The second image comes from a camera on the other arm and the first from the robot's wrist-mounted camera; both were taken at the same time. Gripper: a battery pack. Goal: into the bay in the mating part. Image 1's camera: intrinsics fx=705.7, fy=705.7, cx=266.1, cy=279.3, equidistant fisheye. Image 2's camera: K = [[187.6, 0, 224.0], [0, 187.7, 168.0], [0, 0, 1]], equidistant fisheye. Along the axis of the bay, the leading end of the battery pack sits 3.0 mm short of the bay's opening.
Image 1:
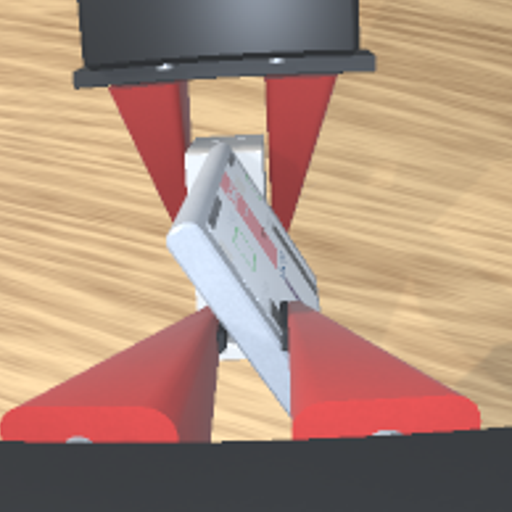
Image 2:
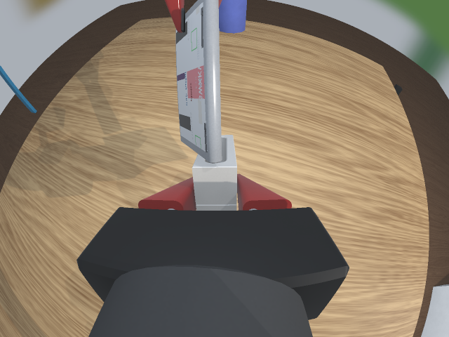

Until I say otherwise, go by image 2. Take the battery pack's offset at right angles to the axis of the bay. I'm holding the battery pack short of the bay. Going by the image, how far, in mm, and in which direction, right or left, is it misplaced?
13 mm, left
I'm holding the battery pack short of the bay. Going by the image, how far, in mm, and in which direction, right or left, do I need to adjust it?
13 mm, right
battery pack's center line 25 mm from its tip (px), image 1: (262, 244)
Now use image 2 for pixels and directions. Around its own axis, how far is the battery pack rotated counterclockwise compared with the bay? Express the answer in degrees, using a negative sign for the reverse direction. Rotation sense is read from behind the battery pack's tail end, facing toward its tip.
30
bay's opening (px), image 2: (217, 146)
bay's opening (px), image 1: (230, 261)
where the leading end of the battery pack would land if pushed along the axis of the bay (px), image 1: (263, 215)
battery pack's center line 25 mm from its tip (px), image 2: (195, 108)
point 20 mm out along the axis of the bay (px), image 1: (225, 285)
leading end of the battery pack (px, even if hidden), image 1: (263, 218)
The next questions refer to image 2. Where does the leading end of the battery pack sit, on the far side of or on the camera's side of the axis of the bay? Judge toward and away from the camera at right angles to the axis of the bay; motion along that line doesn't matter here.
camera's side
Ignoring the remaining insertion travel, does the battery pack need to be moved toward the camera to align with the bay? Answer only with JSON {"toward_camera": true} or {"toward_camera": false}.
{"toward_camera": false}
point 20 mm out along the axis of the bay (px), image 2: (216, 117)
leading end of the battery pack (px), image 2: (197, 149)
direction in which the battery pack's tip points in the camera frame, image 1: [0.01, -0.36, 0.93]
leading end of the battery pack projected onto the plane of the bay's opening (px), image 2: (198, 154)
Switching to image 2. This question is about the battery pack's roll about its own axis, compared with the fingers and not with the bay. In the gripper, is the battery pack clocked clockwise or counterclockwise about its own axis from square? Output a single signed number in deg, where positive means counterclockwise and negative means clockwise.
30
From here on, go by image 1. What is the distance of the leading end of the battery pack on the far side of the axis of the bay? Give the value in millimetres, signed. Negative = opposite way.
-16
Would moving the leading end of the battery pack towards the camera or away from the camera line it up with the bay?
away
